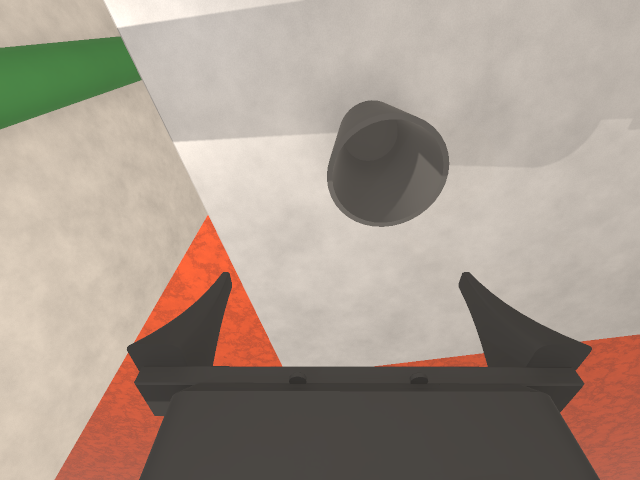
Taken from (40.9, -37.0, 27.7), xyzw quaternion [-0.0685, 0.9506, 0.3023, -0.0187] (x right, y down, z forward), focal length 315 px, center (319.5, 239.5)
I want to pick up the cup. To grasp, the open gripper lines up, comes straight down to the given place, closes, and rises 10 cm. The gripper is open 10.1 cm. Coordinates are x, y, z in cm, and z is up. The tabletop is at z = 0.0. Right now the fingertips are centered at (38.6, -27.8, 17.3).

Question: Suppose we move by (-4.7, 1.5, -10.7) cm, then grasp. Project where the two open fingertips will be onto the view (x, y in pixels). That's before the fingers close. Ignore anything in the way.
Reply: (328, 204) and (462, 204)

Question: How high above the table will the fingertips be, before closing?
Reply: 6.6 cm

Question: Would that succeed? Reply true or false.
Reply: false
